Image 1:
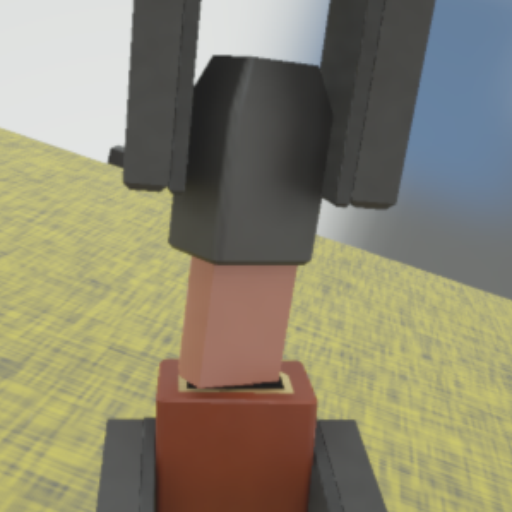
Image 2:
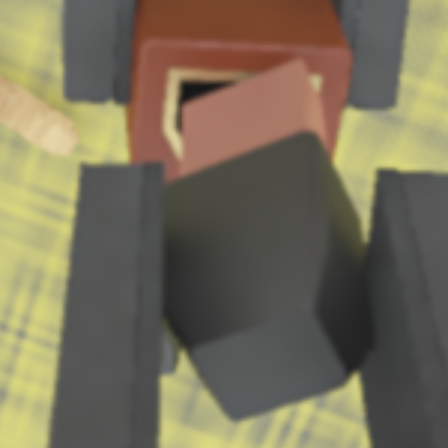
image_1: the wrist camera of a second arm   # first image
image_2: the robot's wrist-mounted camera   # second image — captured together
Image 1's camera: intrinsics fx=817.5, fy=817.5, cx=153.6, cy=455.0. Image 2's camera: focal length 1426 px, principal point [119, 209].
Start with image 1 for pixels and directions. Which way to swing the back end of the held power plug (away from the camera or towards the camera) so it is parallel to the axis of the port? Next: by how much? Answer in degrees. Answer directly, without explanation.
2° towards

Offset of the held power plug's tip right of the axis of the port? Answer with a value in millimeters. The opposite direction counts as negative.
-1.7

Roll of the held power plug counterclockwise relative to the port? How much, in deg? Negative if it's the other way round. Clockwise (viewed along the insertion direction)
31

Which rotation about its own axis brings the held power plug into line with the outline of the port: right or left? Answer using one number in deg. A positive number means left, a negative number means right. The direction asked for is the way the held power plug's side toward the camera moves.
31

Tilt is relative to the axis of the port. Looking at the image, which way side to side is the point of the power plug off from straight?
Left

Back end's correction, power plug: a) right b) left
b

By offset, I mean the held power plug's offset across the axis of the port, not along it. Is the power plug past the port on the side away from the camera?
No

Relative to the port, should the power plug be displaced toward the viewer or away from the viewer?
Away from the viewer
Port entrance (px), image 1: [233, 378]
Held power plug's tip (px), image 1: [222, 375]
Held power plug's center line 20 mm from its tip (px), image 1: [242, 228]
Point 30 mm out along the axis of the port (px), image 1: [244, 151]
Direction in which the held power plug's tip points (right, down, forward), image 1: [-0.10, 0.91, 0.40]
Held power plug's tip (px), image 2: [258, 115]
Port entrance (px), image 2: [239, 121]
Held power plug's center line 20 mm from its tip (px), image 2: [263, 227]
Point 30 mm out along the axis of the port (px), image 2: [277, 294]
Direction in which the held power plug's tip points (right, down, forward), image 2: [0.06, -0.56, 0.83]
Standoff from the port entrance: 0.8 mm
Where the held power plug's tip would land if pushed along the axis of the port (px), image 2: [257, 111]
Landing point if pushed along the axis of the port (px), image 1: [221, 380]

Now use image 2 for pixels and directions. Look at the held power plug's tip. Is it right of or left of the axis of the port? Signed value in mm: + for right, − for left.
2.0

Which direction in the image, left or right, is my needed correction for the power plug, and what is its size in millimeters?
Left, 2.0 mm

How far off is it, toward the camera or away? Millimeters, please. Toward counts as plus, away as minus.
+0.6 mm

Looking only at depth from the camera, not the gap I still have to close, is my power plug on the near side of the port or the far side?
It's on the near side.

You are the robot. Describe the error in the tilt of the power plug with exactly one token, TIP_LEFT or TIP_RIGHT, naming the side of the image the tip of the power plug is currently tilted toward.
TIP_RIGHT
